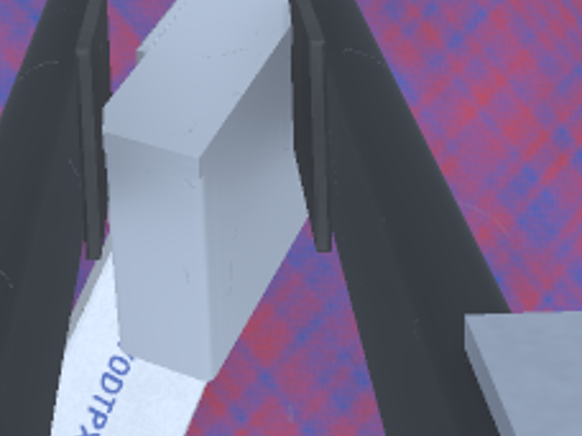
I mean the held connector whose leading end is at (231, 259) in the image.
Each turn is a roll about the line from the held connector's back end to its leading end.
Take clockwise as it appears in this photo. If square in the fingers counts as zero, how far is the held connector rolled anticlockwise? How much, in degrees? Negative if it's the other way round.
-26
